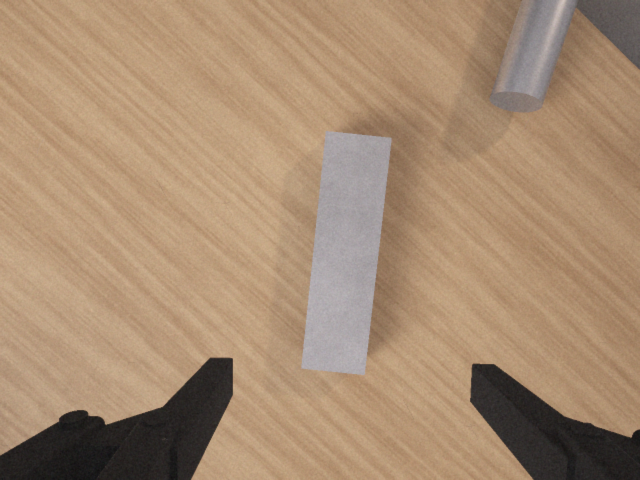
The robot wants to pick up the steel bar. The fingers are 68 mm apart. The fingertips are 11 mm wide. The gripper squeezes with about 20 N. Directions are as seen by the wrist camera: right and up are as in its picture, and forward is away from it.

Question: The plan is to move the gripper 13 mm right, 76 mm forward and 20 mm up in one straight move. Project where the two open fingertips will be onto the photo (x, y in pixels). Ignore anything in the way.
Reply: (294, 280) and (434, 283)

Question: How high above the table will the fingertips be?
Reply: 38 mm

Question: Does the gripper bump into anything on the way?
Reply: No.

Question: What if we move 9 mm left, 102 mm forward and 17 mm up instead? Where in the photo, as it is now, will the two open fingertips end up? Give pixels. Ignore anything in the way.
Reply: (258, 280) and (381, 283)

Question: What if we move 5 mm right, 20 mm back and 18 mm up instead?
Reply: (234, 332) and (525, 340)

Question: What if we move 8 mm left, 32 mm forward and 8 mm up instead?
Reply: (231, 323) and (414, 327)

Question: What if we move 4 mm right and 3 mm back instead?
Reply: (243, 381) and (489, 387)

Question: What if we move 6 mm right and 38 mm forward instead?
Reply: (270, 342) and (447, 346)

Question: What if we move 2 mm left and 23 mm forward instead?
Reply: (242, 353) and (439, 358)

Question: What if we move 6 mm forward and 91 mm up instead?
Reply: (237, 69) and (463, 74)

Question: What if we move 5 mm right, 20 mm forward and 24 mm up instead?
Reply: (261, 286) and (462, 291)
